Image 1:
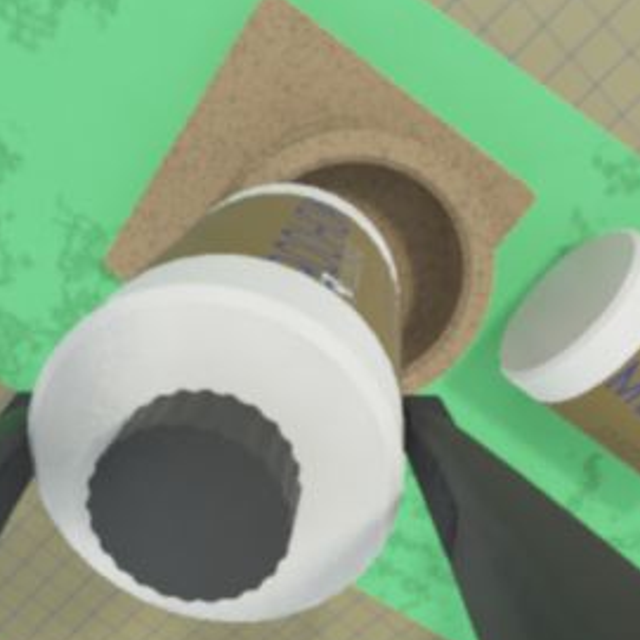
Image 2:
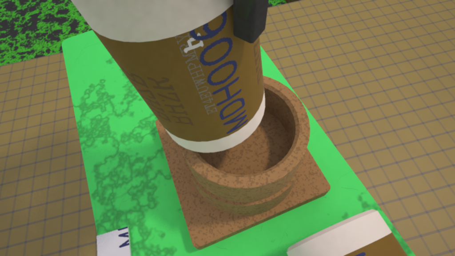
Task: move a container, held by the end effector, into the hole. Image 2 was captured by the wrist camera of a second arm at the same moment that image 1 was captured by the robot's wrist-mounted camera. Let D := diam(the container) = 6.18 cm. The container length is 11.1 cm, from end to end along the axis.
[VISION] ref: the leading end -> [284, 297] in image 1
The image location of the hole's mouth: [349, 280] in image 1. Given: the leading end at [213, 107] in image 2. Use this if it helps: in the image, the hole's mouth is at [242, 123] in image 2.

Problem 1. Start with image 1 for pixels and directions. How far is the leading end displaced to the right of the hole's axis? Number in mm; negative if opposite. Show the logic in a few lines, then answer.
Leading end at [284, 297], hole at [349, 280]
Gap along the axis ≈ 7.4 mm
Pushed straight in, it lands at [285, 291]
Its miss has a component of 63.7 px to the left
Scale that way ≈ 3.51 px/mm
Offset = 63.7 / 3.51 = 18.1 mm
Answer: -18.1

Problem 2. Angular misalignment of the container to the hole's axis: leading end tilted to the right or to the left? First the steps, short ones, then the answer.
Leading end at [284, 297]
50 mm back along its center line: [255, 363]
If it were straight, that would be at [278, 354]
The difference has a component of 23.0 px to the left
At about 4.59 px/mm, that's 23.0 / 4.59 = 5.0 mm
Its rear end leans asin(5.0 / 50) = 6° that way, so its leading end points to the right
Answer: right

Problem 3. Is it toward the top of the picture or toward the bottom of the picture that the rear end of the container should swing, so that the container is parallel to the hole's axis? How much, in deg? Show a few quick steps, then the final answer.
Leading end at [284, 297]
50 mm back along its center line: [255, 363]
If it were straight, that would be at [278, 354]
The difference has a component of 9.8 px toward the bottom of the picture
At about 4.36 px/mm, that's 9.8 / 4.36 = 2.2 mm
Its rear end leans asin(2.2 / 50) = 3° that way, so its leading end points toward the top of the picture
Answer: up, 3°

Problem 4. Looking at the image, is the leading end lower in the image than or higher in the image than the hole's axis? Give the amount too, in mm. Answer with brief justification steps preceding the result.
Leading end at [284, 297], hole at [349, 280]
Gap along the axis ≈ 7.4 mm
Pushed straight in, it lands at [285, 291]
Its miss has a component of 11.5 px toward the bottom of the picture
Scale that way ≈ 3.45 px/mm
Offset = 11.5 / 3.45 = 3.3 mm
Answer: lower, 3.3 mm

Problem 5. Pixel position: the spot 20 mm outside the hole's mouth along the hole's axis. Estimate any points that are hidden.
[353, 298]

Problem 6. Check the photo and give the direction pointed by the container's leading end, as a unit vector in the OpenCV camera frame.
[0.18, -0.42, 0.89]

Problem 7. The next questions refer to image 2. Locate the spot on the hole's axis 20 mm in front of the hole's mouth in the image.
[241, 104]

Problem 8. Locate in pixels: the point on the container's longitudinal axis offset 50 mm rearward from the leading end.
[189, 44]

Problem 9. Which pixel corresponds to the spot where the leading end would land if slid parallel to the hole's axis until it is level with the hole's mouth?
[215, 114]

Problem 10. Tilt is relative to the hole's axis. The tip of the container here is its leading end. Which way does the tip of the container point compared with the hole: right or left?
Right

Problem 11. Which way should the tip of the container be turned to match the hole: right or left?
Left
